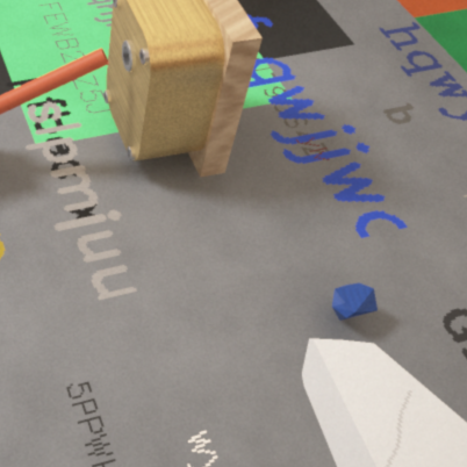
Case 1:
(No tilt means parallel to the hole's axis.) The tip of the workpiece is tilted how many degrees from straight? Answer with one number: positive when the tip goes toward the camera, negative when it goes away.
+23°

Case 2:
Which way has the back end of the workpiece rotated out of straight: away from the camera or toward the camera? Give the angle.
Away from the camera, 23°

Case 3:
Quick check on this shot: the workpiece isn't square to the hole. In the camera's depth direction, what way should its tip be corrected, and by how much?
Away from the camera, 23°

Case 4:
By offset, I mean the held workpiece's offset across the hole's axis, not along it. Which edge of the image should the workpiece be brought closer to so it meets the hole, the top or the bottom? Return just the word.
bottom

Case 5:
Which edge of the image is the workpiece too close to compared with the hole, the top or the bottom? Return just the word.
top

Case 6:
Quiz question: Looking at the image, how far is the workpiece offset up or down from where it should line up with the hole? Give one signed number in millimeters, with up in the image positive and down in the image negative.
+1 mm

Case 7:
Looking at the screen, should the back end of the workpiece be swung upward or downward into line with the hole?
upward
